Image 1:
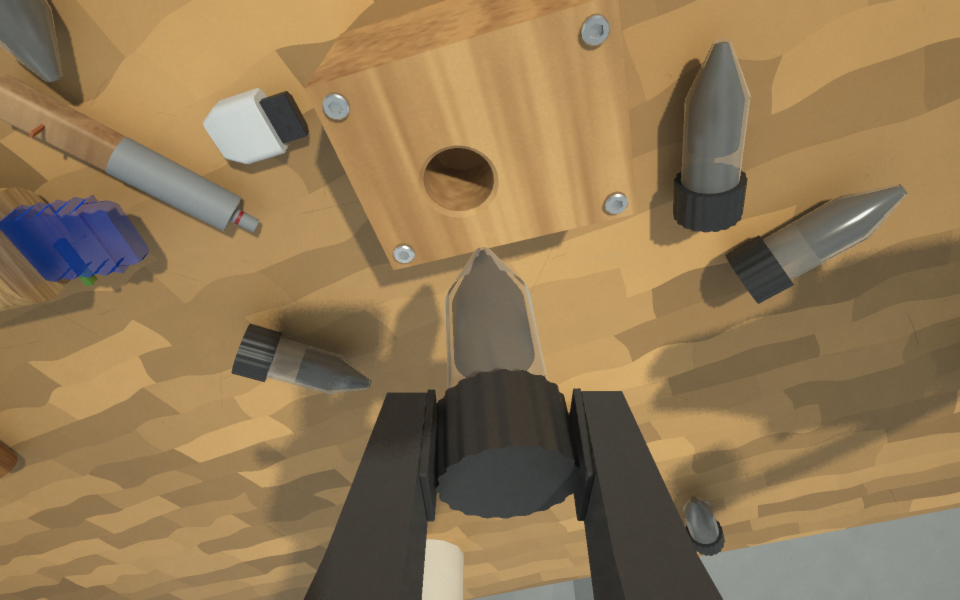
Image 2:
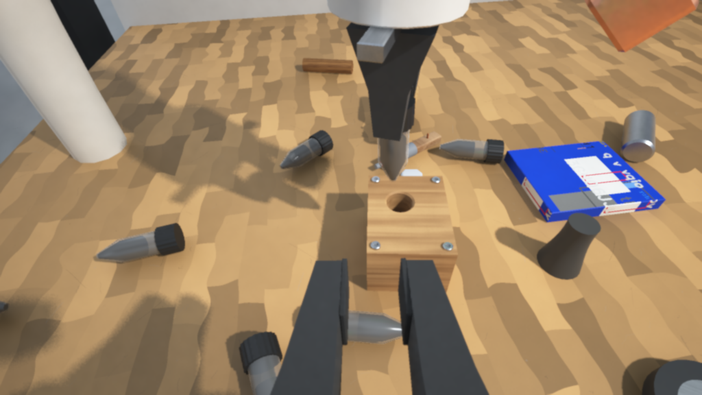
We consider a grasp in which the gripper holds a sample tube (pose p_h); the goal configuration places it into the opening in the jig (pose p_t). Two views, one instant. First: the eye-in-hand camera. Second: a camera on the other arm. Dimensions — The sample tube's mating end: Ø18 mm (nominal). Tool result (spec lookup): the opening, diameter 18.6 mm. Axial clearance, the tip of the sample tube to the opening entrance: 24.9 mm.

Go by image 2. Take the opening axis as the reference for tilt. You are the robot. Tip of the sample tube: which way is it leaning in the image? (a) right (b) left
a
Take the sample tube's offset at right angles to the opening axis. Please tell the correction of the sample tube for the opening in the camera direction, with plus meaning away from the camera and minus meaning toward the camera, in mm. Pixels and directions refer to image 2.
+4.9 mm
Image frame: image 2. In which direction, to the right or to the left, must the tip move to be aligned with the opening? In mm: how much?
right, 5.8 mm
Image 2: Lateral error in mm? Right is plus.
-5.8 mm
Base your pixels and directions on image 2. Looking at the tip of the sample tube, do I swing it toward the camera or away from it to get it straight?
Toward
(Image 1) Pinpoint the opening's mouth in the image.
[458, 183]
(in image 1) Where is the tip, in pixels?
[482, 254]
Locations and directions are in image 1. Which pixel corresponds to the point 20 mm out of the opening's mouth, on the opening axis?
[457, 225]
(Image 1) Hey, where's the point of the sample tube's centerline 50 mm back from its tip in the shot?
[504, 443]
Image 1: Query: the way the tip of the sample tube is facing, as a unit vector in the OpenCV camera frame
[-0.07, -0.68, 0.73]
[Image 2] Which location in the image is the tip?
[392, 179]
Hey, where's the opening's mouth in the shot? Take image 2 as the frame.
[399, 201]
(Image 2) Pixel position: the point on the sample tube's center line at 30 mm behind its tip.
[393, 142]
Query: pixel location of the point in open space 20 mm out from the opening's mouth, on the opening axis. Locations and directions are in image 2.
[401, 180]
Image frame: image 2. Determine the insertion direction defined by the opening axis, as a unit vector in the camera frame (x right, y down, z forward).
[0.02, 0.70, 0.71]
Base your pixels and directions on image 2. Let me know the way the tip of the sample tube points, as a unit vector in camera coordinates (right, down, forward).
[0.07, 0.67, 0.74]
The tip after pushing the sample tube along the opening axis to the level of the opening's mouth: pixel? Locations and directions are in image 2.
[391, 205]
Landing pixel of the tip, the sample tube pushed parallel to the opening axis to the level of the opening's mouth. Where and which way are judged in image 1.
[481, 199]
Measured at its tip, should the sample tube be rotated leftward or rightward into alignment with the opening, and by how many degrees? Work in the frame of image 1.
Rightward, 3°
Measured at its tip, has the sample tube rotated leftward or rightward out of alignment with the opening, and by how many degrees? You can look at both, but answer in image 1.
Leftward, 3°
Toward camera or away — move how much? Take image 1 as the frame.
4.8 mm toward the camera.
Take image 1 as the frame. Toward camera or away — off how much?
4.8 mm away from the camera.
